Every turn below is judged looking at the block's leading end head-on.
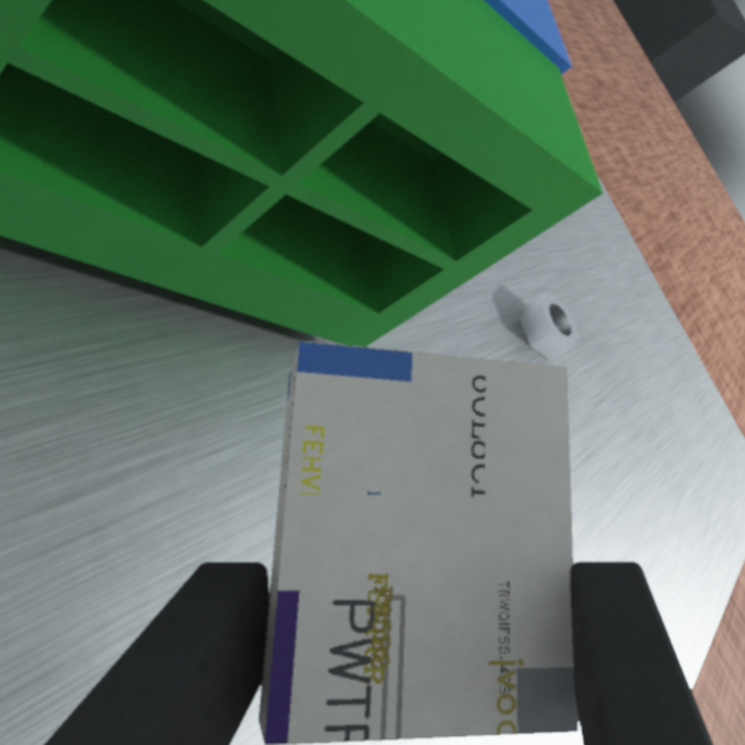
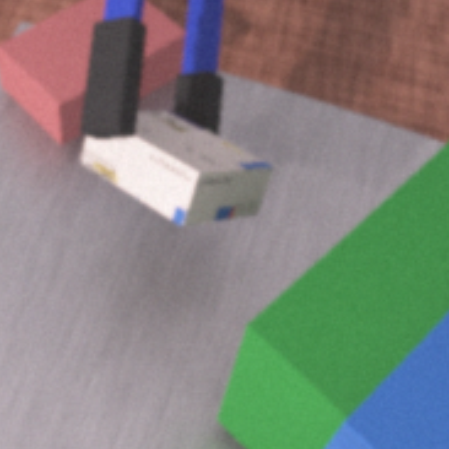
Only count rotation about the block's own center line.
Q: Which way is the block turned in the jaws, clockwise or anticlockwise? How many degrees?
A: Anticlockwise, 20°
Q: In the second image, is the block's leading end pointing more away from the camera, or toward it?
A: Toward
